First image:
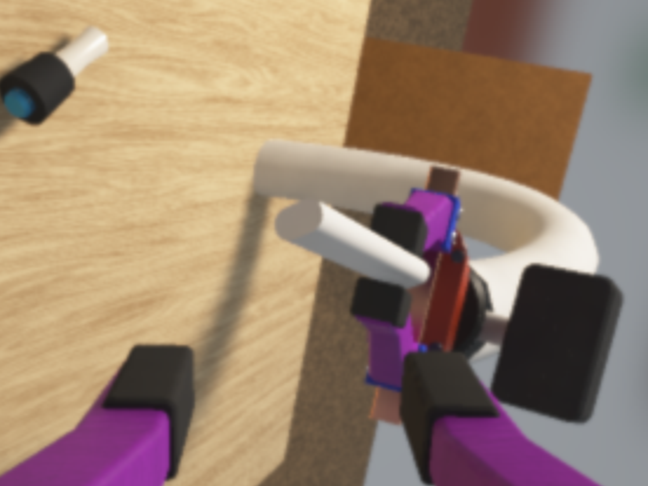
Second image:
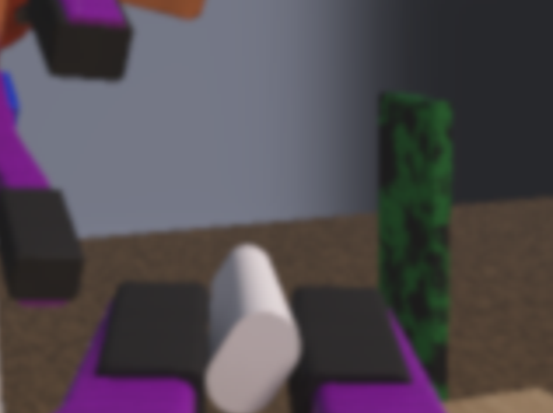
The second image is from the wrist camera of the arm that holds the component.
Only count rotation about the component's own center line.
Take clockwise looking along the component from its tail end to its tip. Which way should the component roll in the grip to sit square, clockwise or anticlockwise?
anticlockwise
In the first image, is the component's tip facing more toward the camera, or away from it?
toward
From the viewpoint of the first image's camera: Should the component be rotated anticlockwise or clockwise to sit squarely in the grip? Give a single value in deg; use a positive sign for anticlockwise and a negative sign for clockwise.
-31
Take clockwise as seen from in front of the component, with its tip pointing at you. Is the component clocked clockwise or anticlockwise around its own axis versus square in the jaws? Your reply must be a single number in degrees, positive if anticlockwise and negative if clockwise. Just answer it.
31
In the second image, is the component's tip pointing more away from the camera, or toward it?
away
